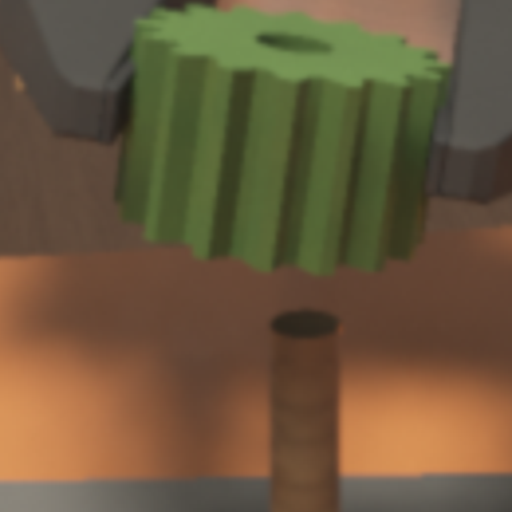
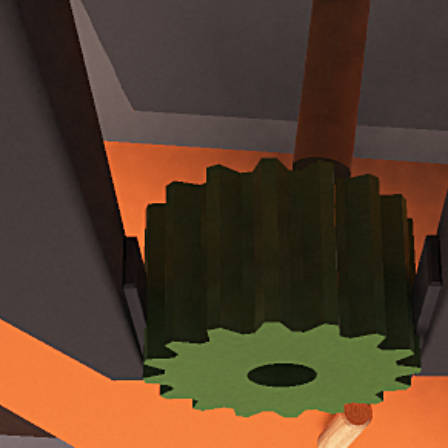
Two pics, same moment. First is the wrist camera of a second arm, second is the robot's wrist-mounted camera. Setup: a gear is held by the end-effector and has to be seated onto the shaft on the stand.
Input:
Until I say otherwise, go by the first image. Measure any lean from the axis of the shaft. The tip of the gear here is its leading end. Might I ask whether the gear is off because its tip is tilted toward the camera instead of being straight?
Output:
Yes
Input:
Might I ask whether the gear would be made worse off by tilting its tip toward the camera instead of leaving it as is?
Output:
Yes
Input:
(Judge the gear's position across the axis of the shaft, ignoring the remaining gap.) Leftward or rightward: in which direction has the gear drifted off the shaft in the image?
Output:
Leftward
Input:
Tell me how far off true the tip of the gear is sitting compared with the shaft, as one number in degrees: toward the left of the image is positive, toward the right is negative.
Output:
8°
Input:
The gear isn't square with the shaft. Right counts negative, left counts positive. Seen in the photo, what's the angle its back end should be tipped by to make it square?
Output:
8°
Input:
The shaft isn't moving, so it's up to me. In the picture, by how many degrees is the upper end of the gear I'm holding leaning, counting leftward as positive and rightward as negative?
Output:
-8°
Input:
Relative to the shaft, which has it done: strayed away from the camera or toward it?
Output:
away
